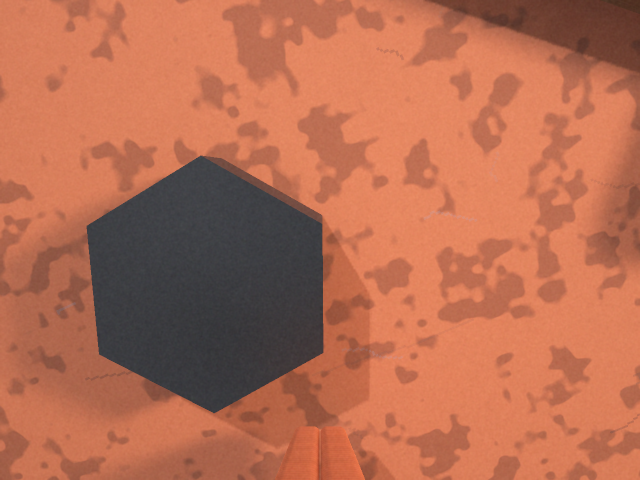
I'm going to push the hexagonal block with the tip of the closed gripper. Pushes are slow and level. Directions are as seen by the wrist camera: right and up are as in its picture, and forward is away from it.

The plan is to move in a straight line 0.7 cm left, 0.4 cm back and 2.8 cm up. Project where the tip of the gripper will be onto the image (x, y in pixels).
(285, 332)

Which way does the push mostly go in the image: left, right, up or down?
up

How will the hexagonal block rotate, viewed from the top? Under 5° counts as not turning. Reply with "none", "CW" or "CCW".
CCW

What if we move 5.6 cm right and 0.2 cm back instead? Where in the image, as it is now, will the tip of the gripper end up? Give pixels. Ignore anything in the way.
(580, 459)
